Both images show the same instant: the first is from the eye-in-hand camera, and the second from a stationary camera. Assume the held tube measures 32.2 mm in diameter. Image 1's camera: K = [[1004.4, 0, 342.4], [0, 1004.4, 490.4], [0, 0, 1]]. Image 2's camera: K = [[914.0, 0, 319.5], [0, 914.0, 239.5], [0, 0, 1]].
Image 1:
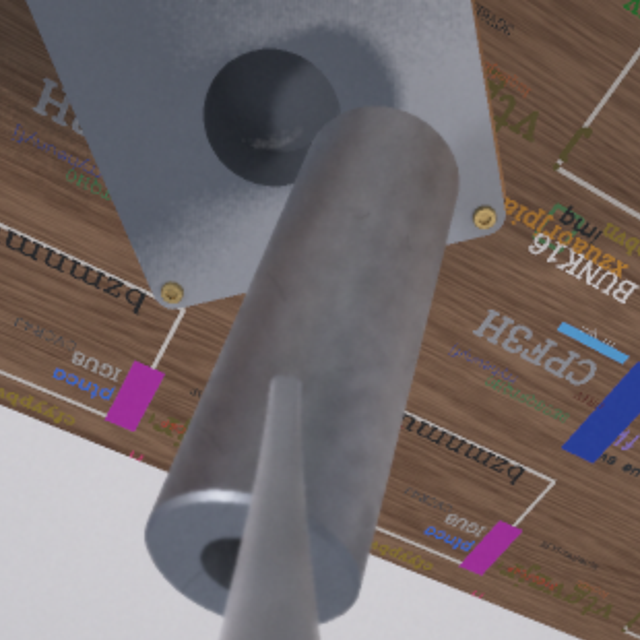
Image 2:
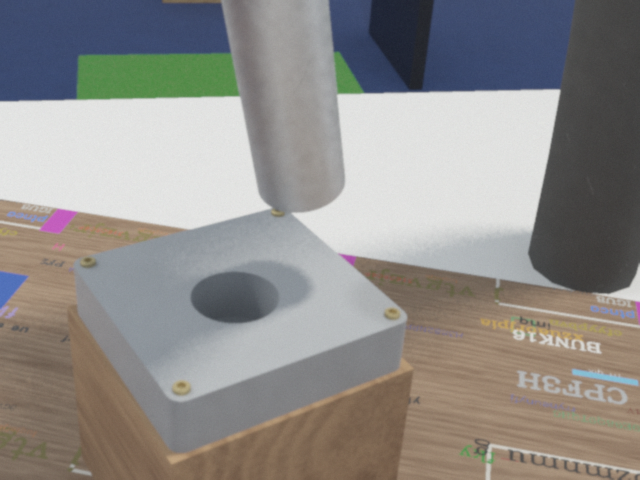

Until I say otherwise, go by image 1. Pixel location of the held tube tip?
[382, 179]
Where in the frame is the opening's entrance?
[272, 120]
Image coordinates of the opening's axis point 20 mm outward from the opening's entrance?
[268, 153]
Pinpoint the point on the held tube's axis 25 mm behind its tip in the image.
[357, 251]
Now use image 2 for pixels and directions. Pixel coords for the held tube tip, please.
[301, 182]
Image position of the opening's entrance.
[235, 296]
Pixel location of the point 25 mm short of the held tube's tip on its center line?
[293, 127]
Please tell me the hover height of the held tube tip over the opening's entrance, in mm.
43.8
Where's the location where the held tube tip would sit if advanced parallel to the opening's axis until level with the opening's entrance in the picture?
[295, 282]
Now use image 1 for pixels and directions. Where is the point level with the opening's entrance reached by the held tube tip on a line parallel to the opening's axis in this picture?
[375, 103]
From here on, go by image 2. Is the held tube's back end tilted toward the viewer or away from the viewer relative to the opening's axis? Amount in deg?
13° toward
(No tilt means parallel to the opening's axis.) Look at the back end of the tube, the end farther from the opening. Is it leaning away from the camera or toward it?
Toward it
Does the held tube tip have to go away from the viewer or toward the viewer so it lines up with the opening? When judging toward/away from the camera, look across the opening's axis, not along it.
Toward
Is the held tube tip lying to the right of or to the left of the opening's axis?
Right
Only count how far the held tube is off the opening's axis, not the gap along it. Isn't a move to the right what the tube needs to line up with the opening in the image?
No
